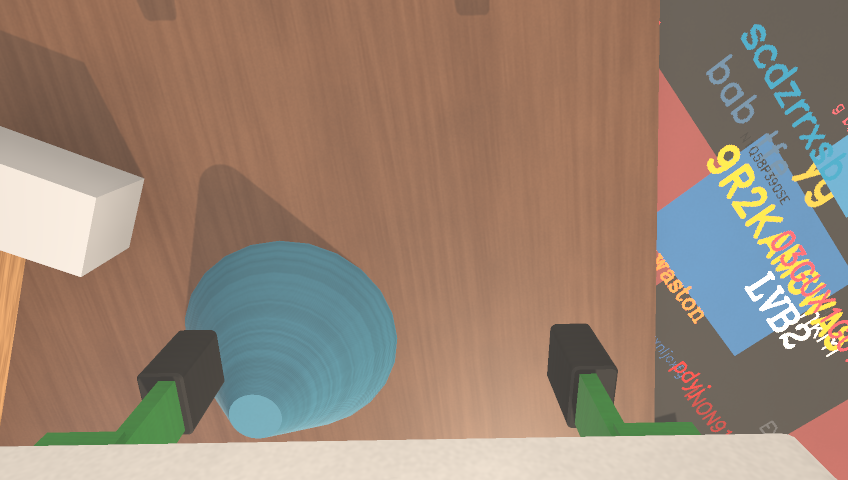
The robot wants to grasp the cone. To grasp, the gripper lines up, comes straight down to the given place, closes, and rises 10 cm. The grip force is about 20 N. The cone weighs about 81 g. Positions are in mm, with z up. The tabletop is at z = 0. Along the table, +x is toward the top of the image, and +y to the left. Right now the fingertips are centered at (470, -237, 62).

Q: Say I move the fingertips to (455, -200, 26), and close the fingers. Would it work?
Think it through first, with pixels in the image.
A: Open fingertips: (153, 336) and (401, 332)
Their height above the table: 26 mm
Way in: clear.
The fingers overlap it by 13 mm from their tips.
They meet a corner or a slope.
That's too steep for friction to hold.
Answer: No

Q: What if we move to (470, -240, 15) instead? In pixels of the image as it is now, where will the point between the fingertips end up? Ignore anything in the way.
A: (403, 277)

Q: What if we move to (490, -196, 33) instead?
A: (246, 238)

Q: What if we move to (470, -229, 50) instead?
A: (358, 329)

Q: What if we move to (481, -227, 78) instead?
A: (328, 347)
